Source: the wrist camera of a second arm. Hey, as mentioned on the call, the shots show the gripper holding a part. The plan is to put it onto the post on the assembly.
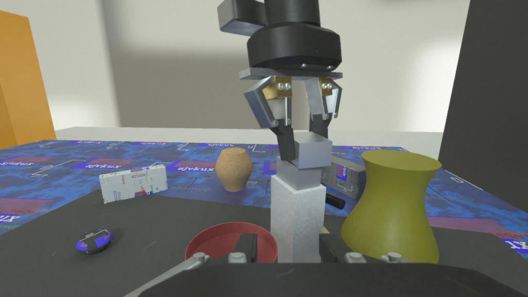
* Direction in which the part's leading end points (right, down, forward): [0.01, 0.96, 0.27]
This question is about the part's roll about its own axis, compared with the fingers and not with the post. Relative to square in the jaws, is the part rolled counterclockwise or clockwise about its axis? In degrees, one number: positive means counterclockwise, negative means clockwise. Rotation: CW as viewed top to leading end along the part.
-27.3
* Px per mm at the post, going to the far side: 0.3
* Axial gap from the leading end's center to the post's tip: 2 mm
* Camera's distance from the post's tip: 23.1 cm
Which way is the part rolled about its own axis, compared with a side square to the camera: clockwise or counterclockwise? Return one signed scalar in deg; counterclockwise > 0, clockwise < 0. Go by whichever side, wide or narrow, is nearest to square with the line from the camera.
22.8
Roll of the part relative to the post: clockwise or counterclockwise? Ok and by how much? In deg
11.9° clockwise
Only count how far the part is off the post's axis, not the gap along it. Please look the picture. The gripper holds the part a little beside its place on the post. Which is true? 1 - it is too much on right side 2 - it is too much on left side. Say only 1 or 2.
1
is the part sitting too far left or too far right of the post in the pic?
too far right
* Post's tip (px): [297, 160]
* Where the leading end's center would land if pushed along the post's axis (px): [305, 161]
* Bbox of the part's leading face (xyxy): [283, 152, 330, 168]
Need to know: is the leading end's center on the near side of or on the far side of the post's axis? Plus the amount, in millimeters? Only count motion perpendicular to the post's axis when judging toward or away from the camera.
Unclear from this view: somewhere between 5 mm to the near side and 8 mm to the far side. A closer look or another angle would help.
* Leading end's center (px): [305, 159]
